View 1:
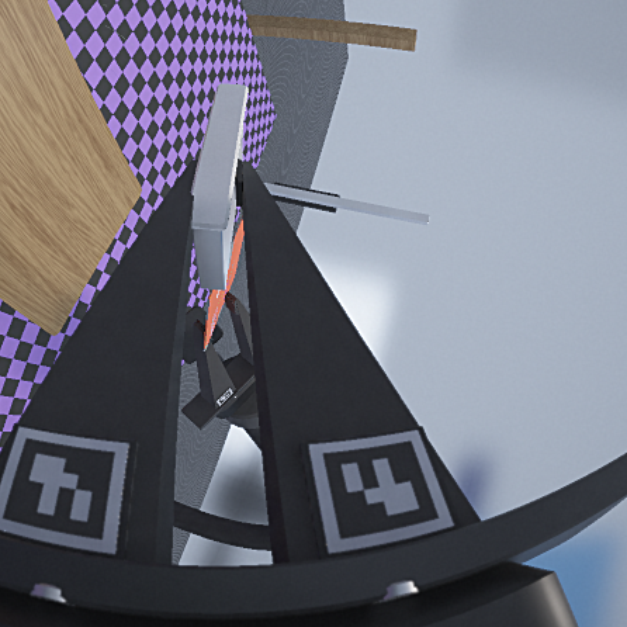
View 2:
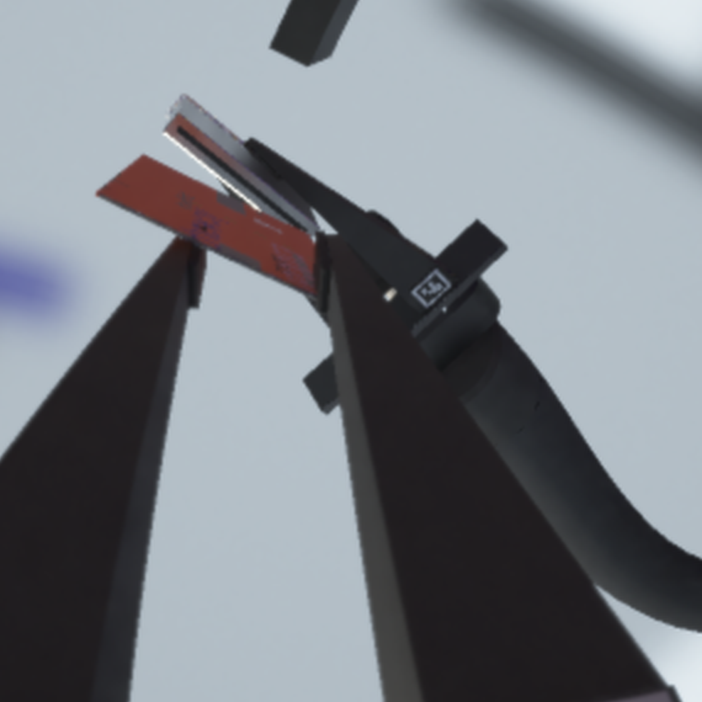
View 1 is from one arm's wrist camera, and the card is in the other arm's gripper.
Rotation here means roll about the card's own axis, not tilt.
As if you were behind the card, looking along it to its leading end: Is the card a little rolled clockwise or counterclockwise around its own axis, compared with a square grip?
clockwise
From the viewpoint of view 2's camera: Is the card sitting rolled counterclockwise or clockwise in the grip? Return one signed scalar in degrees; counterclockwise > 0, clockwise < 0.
-24.3
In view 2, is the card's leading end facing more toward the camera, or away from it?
away
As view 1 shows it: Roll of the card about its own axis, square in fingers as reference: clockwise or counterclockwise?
counterclockwise
